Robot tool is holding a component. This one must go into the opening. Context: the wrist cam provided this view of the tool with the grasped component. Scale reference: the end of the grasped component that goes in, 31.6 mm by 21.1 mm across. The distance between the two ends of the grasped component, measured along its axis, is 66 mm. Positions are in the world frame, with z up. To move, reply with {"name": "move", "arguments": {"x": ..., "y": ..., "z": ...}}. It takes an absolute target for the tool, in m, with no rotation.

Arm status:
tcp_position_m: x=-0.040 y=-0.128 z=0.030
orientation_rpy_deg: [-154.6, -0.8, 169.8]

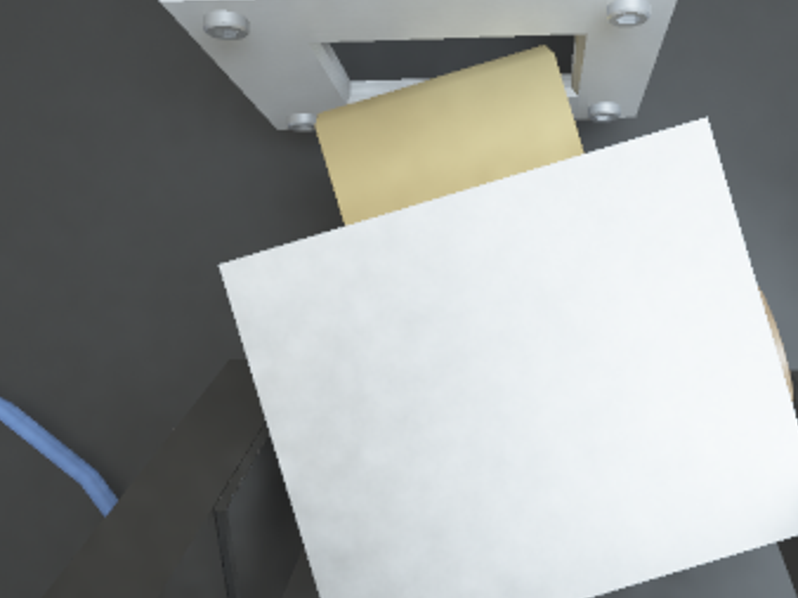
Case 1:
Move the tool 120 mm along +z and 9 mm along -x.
{"name": "move", "arguments": {"x": -0.049, "y": -0.128, "z": 0.150}}
